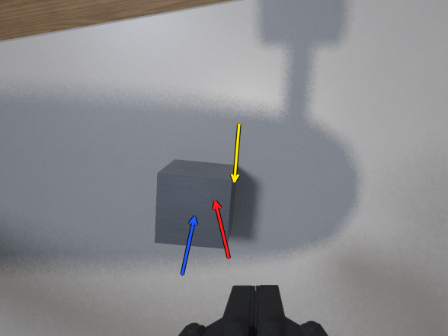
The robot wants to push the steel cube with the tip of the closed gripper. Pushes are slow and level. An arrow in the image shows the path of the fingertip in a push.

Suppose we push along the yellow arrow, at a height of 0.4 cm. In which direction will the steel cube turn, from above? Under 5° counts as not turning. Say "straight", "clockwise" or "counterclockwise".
clockwise
